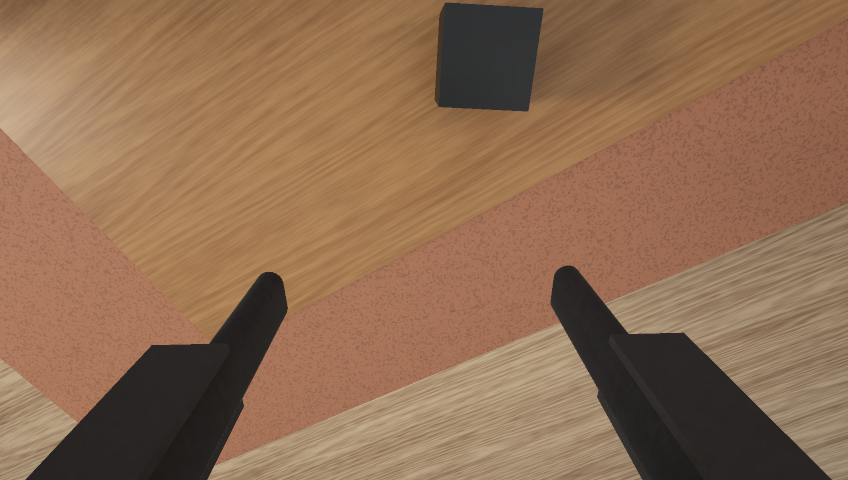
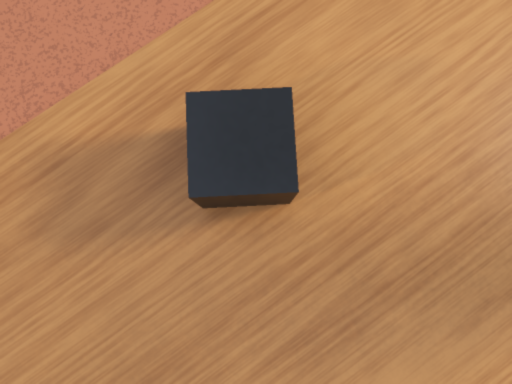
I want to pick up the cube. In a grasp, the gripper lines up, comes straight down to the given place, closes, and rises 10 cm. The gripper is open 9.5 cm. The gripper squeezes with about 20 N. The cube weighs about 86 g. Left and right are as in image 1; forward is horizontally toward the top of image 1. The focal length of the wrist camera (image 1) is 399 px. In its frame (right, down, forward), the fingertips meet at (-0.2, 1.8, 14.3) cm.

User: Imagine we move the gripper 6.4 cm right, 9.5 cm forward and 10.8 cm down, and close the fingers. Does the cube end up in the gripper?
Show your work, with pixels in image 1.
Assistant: Open fingertips: (448, 21) and (631, 19)
Their height above the table: 2.4 cm
Way in: a finger hits the cube at (442, 37).
Answer: No

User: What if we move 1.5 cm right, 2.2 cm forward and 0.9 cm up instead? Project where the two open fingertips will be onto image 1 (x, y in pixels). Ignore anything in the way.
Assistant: (315, 247) and (614, 241)

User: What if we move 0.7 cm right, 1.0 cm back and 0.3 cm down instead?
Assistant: (312, 313) and (564, 307)
